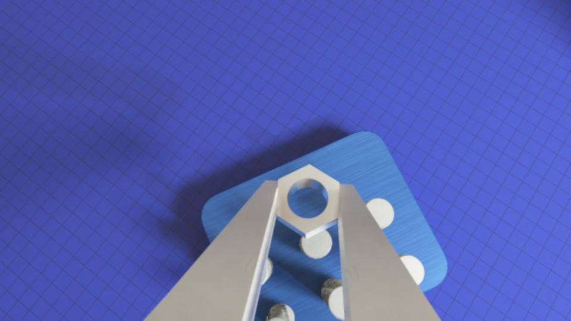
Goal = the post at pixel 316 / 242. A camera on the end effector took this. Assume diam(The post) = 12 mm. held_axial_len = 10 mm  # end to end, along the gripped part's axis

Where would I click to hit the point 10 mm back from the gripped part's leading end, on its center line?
(307, 198)
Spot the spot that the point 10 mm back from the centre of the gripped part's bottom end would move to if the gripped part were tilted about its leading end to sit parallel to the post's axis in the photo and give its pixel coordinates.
(308, 201)
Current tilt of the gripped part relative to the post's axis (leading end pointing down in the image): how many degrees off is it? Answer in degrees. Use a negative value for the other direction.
7
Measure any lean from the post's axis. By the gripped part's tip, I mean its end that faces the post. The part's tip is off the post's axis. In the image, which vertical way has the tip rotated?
Down
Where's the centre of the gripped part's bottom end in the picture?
(307, 205)
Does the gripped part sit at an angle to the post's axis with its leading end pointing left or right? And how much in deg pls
right, 2 degrees
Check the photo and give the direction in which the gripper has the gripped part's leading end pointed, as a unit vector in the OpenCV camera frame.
[0.06, 0.36, 0.93]
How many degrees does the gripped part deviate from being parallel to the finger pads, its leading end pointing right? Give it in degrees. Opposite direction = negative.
0
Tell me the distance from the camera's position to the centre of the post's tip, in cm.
14.8 cm
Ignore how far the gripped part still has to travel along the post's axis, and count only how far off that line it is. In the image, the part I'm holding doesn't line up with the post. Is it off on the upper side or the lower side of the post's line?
upper
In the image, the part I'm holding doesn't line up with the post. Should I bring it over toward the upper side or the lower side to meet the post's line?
lower
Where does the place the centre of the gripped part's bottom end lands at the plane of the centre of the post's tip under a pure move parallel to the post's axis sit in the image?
(306, 211)
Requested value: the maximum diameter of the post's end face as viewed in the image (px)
32 px
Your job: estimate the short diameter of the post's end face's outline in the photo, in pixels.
30 px
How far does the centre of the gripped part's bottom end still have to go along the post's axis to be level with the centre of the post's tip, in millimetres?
Can't tell exactly from nearly end-on: roughly 14 to 30 mm. A side view would help.
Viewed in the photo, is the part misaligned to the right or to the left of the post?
Left
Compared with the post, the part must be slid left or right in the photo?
Right
